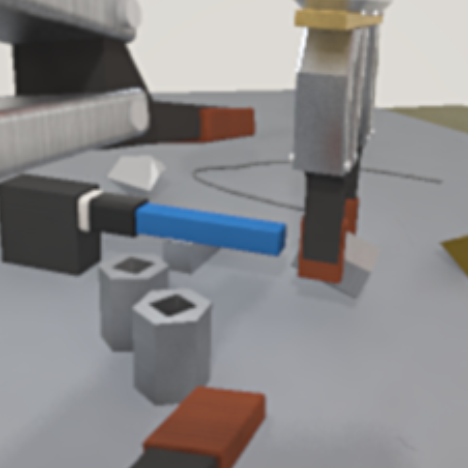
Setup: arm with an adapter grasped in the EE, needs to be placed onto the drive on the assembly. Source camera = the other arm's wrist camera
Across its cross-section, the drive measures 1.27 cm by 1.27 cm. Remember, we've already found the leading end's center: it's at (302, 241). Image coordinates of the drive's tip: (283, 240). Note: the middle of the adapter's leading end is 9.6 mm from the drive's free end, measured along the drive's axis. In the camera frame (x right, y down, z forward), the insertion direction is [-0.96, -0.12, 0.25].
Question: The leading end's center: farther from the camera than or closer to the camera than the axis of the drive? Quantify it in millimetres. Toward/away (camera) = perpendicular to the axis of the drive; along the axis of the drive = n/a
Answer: Hard to tell from this view: probably between 4.0 mm closer and 13.0 mm farther. I'd look again from closer, or from another side.
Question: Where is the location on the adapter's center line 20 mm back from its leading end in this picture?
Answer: (341, 261)
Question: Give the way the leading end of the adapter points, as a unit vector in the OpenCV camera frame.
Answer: [-0.89, -0.44, 0.09]
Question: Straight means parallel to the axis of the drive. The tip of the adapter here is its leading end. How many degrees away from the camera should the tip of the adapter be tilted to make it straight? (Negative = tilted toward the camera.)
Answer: 10.7°
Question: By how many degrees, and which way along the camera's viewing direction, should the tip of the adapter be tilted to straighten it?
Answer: 10.7° away from the camera
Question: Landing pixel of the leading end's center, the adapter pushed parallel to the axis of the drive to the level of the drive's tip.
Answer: (282, 238)
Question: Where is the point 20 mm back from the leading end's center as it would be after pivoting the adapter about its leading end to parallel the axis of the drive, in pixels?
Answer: (345, 247)
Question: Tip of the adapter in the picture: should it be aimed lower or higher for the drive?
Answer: lower
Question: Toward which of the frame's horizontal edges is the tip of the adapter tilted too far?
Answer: Toward the top edge
